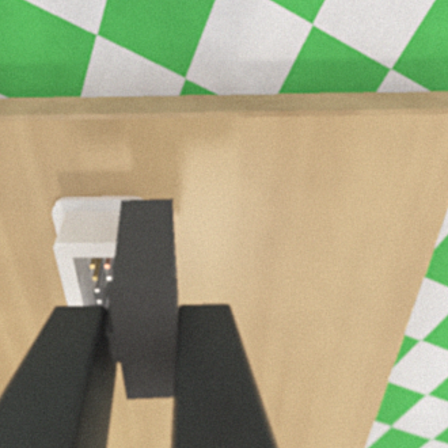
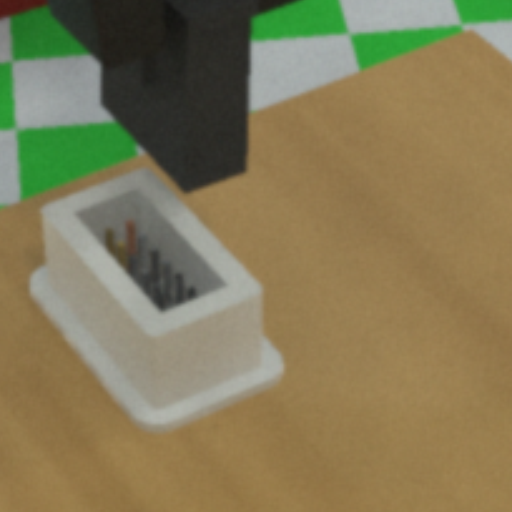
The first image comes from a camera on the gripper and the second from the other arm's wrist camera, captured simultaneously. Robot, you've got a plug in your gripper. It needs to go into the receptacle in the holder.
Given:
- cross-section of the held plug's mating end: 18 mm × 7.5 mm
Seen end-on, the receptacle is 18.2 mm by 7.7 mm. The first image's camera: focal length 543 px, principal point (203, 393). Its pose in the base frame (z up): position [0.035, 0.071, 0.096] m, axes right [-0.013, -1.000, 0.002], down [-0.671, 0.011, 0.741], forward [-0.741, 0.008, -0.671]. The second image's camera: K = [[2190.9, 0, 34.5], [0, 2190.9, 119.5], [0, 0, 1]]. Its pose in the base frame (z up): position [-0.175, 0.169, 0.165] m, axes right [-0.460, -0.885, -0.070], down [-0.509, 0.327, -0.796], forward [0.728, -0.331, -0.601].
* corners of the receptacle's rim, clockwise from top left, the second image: (73, 212), (137, 187), (228, 285), (161, 313)
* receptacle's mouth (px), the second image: (149, 248)
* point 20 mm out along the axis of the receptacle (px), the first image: (88, 384)
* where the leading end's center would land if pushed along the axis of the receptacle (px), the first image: (153, 243)
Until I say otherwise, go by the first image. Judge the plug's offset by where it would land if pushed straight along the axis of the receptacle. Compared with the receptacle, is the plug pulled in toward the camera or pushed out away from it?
Pulled in
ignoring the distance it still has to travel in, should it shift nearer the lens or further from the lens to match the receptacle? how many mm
further from the lens, 13.6 mm
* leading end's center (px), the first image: (152, 251)
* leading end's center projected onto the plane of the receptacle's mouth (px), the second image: (173, 157)
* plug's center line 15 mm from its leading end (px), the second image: (173, 23)
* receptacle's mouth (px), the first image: (104, 301)
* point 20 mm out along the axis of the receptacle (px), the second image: (141, 90)
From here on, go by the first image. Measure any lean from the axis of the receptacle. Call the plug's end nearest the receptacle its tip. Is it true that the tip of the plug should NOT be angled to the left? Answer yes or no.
yes
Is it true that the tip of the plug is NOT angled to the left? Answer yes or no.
no
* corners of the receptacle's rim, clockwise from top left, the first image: (72, 257), (119, 256), (131, 339), (90, 340)
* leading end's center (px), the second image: (172, 140)
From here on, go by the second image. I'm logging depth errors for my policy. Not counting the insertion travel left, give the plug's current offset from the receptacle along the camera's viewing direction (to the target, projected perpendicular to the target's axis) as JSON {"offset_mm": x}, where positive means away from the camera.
{"offset_mm": 14.8}
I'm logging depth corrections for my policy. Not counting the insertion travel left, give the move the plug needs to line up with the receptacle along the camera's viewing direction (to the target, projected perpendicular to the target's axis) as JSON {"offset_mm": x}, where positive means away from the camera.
{"offset_mm": -14.8}
